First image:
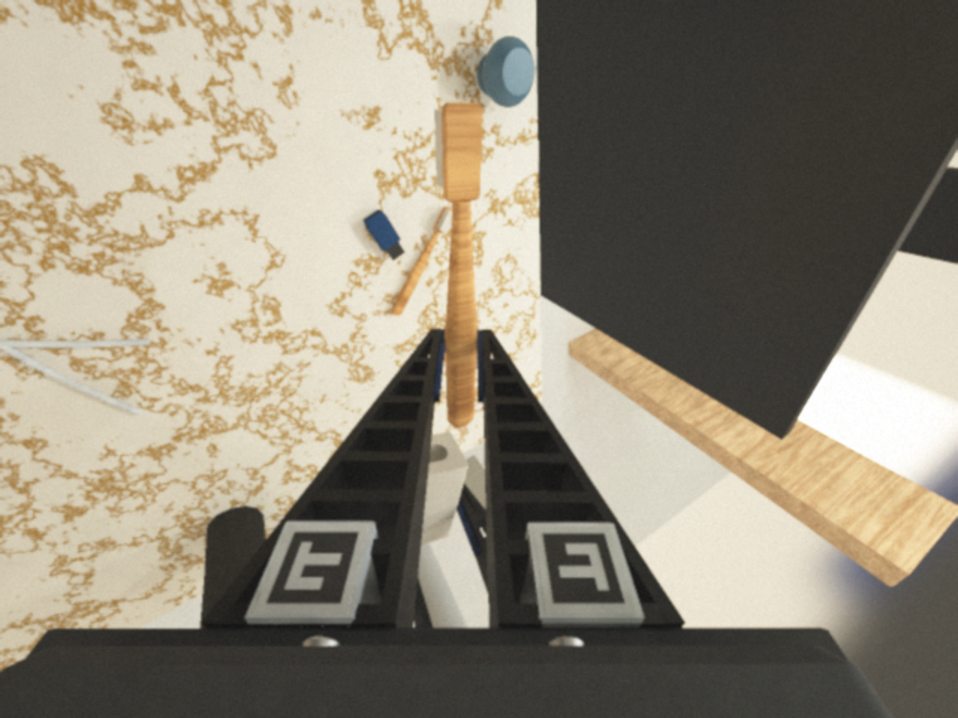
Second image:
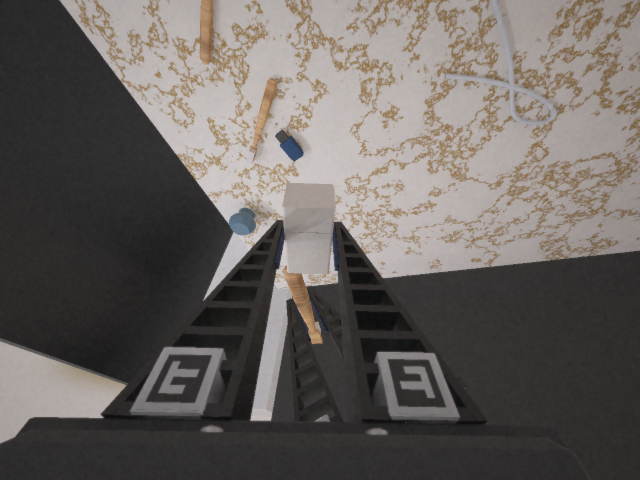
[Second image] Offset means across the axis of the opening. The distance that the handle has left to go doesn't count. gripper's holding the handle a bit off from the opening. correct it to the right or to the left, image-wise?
to the right

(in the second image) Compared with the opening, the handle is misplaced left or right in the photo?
Left

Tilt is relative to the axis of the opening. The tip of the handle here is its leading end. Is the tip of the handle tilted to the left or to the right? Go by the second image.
The tip is tilted to the left.

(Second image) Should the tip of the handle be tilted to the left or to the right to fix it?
The tip should be tilted to the right.

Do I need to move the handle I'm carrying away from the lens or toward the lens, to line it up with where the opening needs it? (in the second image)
I need to move it toward the lens.
